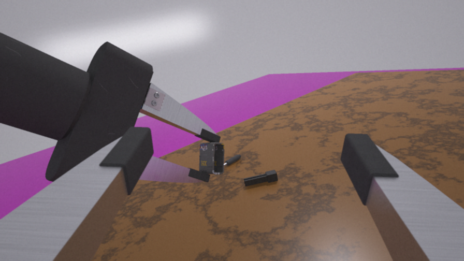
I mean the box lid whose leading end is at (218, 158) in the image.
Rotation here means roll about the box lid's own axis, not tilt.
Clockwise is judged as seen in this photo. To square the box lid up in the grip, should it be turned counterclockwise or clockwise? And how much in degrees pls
16° clockwise
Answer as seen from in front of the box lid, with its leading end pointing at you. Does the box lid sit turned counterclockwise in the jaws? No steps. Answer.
yes
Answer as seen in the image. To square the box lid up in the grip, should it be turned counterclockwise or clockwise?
clockwise
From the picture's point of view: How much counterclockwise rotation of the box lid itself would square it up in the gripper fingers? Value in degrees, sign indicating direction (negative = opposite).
-16
